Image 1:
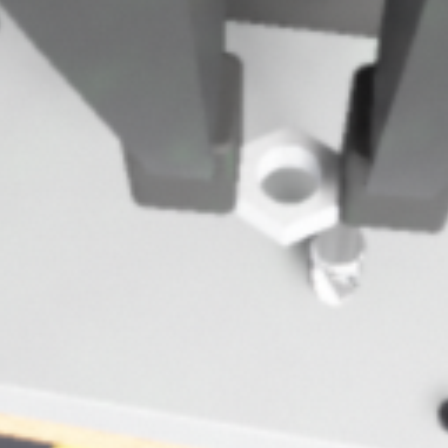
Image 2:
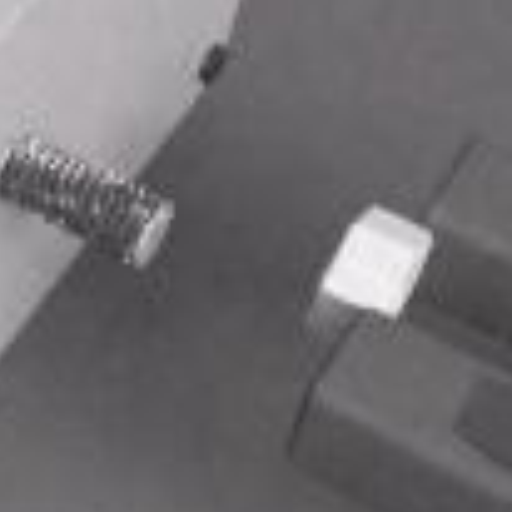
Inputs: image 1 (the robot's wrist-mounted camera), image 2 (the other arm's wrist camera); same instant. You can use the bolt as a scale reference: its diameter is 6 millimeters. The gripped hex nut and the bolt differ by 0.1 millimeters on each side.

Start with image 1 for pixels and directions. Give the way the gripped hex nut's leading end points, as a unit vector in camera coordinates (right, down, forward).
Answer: [0.11, 0.42, 0.90]
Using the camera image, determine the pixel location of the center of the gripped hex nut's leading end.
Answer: (288, 194)
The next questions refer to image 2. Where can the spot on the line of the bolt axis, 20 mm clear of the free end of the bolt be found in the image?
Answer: (400, 359)
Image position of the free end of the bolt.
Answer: (155, 236)
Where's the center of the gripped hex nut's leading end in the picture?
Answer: (337, 267)
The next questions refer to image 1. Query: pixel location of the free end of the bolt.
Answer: (339, 244)
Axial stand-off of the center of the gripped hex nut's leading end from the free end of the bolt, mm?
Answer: 12.5 mm
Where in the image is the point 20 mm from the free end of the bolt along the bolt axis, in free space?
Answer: (350, 176)
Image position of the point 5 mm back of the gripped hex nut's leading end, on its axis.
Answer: (289, 175)
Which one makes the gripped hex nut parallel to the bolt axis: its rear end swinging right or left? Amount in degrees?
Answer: 1° right
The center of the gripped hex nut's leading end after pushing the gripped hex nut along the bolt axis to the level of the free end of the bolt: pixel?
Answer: (286, 234)
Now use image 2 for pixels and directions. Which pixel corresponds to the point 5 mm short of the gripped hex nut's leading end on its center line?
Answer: (399, 297)
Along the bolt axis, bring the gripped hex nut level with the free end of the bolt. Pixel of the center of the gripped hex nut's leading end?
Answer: (188, 193)
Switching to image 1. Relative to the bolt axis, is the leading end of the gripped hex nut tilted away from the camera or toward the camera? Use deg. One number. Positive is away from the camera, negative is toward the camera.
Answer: 0
